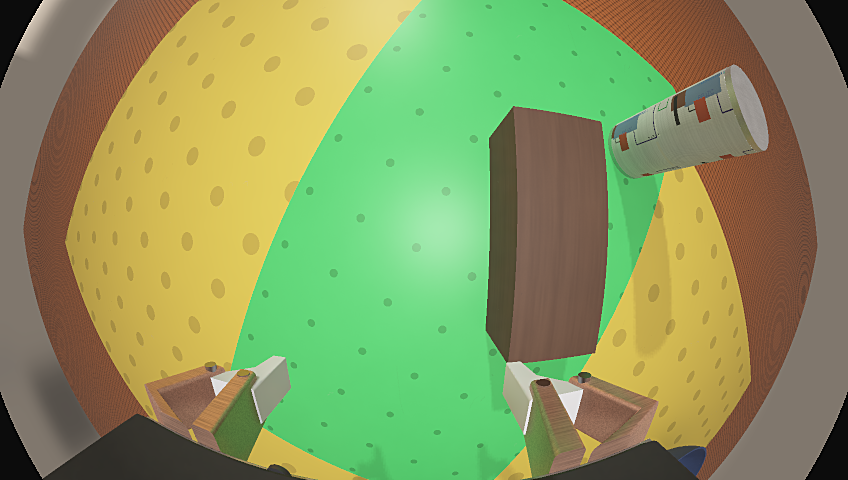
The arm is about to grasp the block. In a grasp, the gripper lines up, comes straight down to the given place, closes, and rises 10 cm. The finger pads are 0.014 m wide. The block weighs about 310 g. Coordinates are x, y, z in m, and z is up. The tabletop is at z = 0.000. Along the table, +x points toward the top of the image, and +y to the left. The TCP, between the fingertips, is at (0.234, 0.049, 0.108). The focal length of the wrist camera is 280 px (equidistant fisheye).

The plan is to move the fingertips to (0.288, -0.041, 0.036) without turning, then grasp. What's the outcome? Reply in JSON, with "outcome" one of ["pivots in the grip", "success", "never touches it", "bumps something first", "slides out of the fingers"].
{"outcome": "success"}
